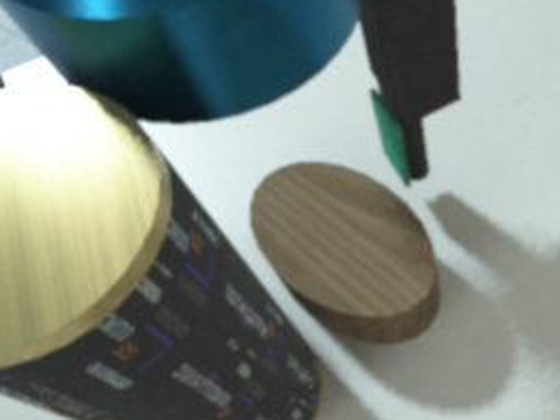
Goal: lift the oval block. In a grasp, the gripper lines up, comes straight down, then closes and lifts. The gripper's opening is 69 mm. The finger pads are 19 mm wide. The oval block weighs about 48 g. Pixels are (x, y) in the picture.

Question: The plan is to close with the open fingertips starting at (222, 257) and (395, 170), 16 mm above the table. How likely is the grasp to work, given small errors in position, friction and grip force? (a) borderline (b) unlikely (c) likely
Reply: c
